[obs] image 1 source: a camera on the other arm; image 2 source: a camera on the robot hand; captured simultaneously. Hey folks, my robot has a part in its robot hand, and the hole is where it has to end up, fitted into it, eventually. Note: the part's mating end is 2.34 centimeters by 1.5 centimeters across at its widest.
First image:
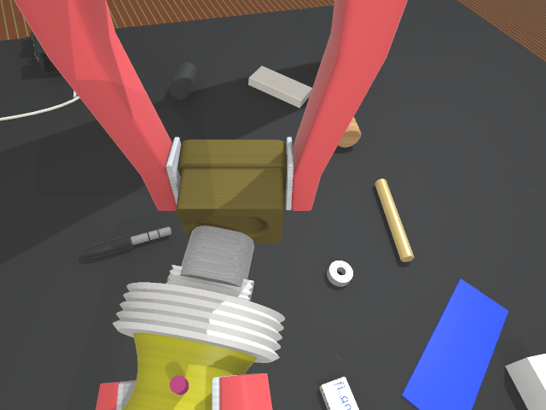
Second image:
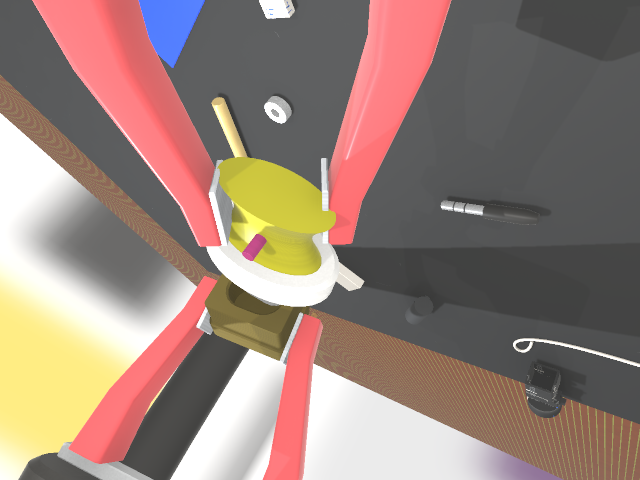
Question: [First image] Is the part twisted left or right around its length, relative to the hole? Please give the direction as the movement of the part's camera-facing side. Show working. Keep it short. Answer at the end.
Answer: Across its tip, its midline runs from [194, 231] to [253, 243]
Matched to the hole, that would run from [194, 232] to [253, 241]
So it's rolled about 6° right
Final answer: right

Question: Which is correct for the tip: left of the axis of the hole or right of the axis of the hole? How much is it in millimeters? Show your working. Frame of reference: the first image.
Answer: Tip at [223, 237], hole at [232, 227]
Gap along the axis ≈ 2.2 mm
Pushed straight in, it lands at [224, 231]
Its miss has a component of 8.3 px left
Scale that way ≈ 2.76 px/mm
Offset = 8.3 / 2.76 = 3.0 mm
Final answer: left, 3.0 mm

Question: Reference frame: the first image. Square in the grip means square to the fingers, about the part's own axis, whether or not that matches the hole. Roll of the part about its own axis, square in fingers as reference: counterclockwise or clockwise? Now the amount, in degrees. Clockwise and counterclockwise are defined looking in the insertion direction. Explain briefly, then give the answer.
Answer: Across its tip, its midline runs from [194, 231] to [253, 243]
Square in the fingers, that would run from [199, 238] to [250, 236]
So it's rolled about 29° clockwise
Final answer: clockwise, 29°

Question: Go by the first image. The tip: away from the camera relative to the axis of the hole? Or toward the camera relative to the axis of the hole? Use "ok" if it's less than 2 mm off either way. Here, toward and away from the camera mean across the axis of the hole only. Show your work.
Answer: The first image: tip at [223, 237], hole at [232, 227]
The second image: tip at [266, 285], hole at [255, 292]
Let g be the gap along the axis, d the offset away from the first image's camera, and s the offset to the right in the first image
s ≈ -3.0 mm
In the first image it looks 3.8 mm out along the axis: 0.9 g + 0.44 d + 0.01 s = 3.8
In the second image it looks 5.2 mm across the axis (right is positive): 0.73 d - 0.68 s = 5.2
Solving: g = 2.1 mm, d = 4.3 mm
Final answer: away

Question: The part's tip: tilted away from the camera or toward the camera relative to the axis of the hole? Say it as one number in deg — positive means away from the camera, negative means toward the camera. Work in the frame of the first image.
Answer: 0

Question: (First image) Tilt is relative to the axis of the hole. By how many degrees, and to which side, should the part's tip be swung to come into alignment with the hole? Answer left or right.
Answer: 10 degrees, left

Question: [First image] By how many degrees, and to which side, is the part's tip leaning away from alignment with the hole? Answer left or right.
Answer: 10 degrees, right
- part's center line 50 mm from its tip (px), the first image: [184, 386]
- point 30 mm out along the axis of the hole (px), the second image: [245, 253]
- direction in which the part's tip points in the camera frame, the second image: [-0.14, 0.50, 0.85]
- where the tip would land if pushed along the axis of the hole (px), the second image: [266, 287]
